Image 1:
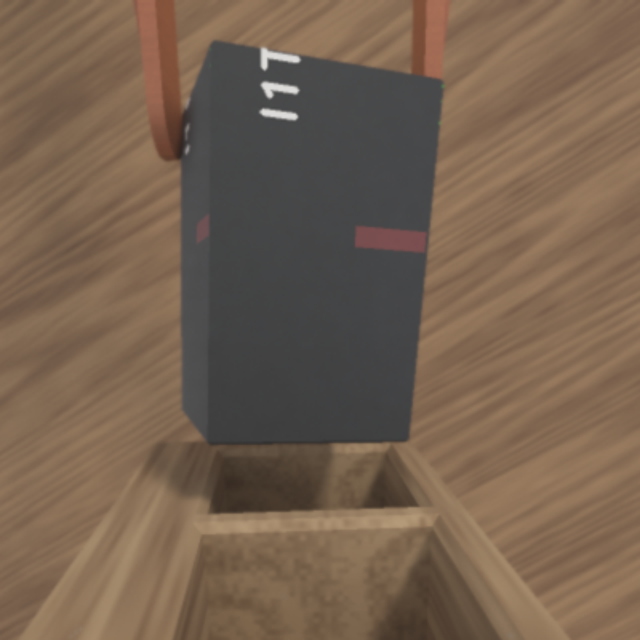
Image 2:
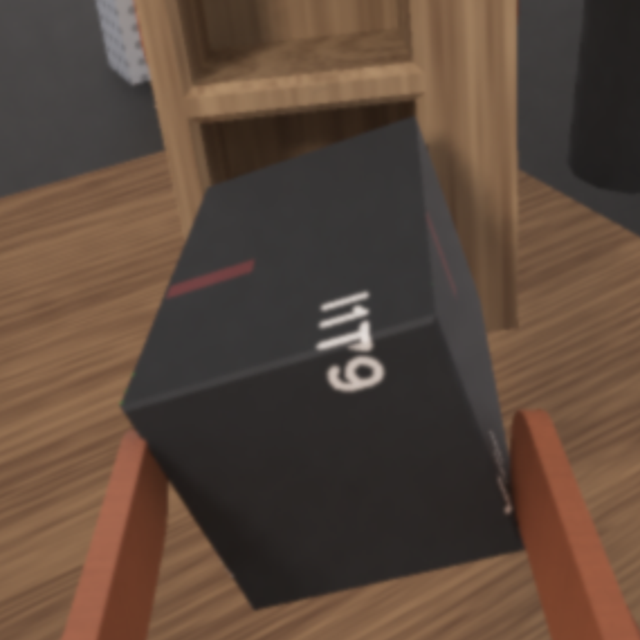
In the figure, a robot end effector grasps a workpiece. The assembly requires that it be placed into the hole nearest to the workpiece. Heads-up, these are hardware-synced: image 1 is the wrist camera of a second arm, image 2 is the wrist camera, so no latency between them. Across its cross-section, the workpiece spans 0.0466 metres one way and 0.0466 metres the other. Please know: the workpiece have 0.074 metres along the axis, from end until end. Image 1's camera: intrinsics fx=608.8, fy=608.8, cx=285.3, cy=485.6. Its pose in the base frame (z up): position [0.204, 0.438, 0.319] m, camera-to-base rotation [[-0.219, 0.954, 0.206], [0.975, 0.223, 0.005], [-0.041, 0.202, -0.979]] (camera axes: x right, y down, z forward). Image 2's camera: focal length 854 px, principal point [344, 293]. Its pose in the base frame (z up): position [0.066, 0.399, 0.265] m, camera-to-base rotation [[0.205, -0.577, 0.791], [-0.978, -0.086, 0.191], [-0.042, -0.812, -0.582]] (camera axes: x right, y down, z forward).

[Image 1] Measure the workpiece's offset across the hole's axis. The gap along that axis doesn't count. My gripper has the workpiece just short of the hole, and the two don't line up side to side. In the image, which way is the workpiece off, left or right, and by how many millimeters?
Left, 6.0 mm
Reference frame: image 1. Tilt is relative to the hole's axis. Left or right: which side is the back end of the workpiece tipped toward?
Right
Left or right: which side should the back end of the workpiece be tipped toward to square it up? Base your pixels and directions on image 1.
Left
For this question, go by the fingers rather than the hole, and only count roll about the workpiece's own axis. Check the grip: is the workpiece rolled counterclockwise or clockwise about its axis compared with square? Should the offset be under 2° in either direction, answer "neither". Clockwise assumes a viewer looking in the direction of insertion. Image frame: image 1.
Counterclockwise
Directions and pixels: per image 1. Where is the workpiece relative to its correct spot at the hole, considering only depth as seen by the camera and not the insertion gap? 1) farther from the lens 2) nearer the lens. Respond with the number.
1
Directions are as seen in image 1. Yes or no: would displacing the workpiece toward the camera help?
Yes
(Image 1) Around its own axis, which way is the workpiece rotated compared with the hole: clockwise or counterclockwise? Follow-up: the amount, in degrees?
Counterclockwise, 15°
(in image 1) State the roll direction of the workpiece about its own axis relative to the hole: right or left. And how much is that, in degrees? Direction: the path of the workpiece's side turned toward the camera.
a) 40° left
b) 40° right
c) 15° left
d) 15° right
d
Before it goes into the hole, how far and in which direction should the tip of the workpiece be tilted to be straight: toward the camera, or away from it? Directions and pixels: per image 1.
4° away from the camera
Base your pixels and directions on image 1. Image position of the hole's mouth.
[308, 473]
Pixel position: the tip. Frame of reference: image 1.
[284, 425]
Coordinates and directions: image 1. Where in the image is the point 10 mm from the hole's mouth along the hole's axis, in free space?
[308, 435]
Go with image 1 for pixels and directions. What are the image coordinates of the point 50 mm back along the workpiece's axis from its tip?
[293, 213]
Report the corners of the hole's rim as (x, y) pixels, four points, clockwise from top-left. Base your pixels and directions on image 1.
[223, 450], [385, 445], [423, 503], [205, 511]
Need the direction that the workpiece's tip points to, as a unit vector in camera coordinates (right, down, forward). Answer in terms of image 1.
[-0.04, 0.96, 0.26]
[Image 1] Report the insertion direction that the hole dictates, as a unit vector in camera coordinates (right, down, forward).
[0.03, 0.94, 0.33]
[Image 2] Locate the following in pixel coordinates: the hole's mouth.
[319, 215]
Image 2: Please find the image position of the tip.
[348, 244]
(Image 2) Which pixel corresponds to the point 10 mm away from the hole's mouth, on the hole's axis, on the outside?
[320, 232]
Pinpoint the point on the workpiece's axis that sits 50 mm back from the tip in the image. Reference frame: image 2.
[339, 385]
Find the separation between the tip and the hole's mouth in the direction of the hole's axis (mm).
12.2 mm
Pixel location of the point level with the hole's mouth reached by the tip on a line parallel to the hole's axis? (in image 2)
[346, 222]
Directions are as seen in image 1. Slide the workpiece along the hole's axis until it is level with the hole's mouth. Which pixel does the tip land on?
[285, 471]
